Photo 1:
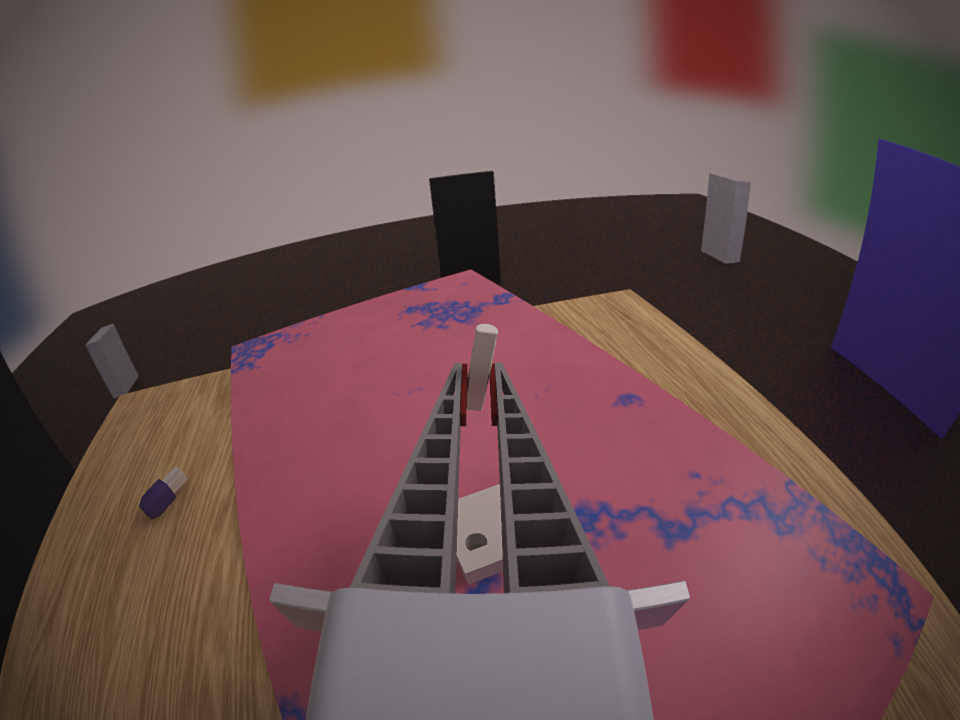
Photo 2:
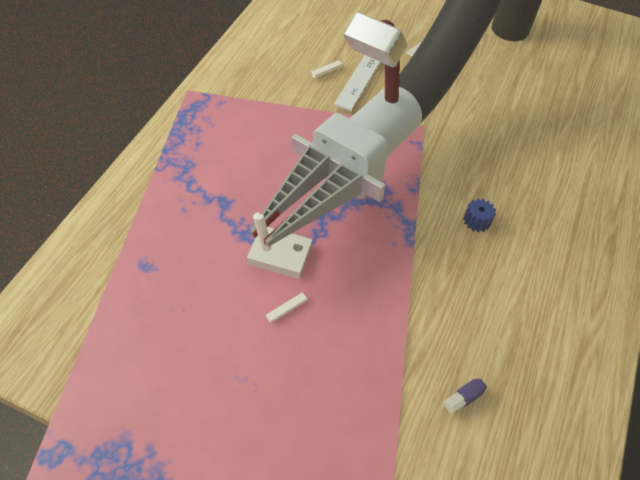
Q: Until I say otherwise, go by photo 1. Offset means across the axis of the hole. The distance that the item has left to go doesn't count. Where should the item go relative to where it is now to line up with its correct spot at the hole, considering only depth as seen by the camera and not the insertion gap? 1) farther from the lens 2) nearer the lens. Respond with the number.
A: 2
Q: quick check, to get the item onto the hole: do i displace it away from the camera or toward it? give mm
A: toward the camera, 42.4 mm
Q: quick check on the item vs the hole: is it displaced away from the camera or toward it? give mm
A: away from the camera, 42.4 mm
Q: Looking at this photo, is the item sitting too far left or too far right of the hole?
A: It's sitting too far right.
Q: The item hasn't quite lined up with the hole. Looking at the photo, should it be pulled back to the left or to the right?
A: It should be pulled back to the left.
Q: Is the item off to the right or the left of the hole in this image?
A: The right
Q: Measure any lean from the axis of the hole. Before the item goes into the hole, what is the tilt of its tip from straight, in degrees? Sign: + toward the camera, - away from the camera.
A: -2°
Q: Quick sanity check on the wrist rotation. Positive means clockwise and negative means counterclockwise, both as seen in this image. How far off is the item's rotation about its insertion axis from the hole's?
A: 22°
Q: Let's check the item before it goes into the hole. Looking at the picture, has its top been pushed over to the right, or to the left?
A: Right
